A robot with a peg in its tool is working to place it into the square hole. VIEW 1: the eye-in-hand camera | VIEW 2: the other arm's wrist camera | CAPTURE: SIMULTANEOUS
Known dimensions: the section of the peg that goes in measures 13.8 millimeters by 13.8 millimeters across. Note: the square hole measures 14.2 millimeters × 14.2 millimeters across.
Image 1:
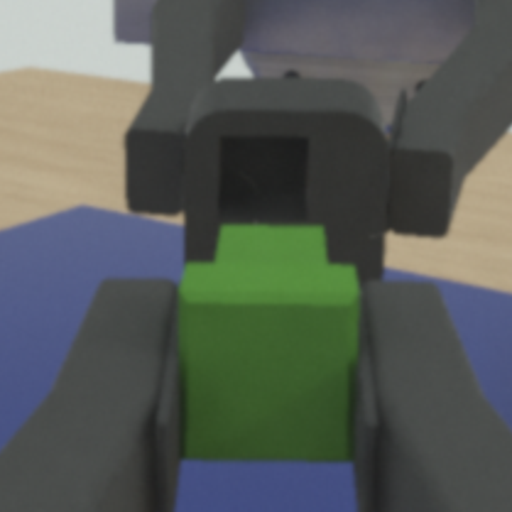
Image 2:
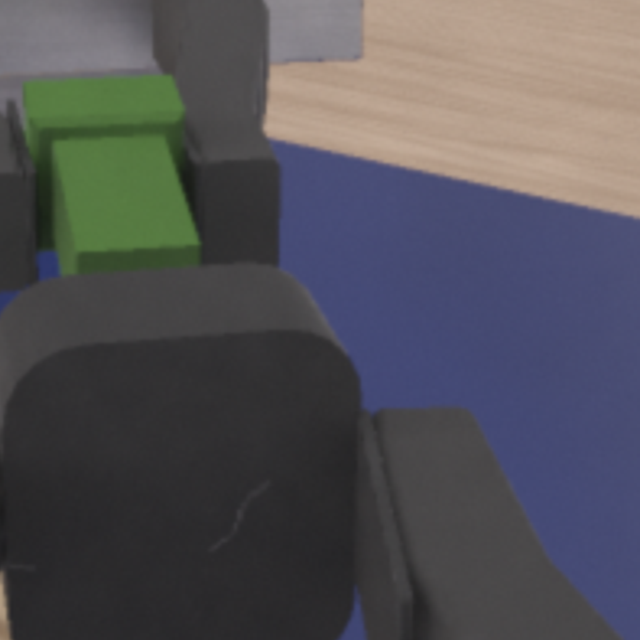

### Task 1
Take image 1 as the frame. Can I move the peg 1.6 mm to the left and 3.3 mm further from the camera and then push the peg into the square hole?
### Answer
No. That move goes the wrong way. Swing the peg's rear end 10° further from the camera, pivoting on its tip. Shift the peg 1.6 mm to the left and 3.3 mm nearer to the camera. Then slide it straight in.
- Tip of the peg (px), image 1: (271, 274)
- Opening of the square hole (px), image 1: (262, 178)
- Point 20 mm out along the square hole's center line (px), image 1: (261, 232)
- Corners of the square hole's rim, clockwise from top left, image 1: (217, 135), (309, 136), (307, 220), (217, 219)
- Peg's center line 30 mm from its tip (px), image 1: (268, 351)
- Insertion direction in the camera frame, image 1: [-0.02, -0.32, 0.95]
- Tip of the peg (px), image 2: (137, 301)
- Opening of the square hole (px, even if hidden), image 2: (193, 375)
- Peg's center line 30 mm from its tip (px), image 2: (105, 174)
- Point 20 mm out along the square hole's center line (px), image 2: (160, 296)
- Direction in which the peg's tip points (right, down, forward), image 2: [0.18, 0.45, -0.87]
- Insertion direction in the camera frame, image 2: [0.19, 0.30, -0.93]
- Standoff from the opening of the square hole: 26.7 mm
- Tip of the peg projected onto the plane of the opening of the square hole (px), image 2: (177, 407)
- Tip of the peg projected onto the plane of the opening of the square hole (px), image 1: (272, 198)
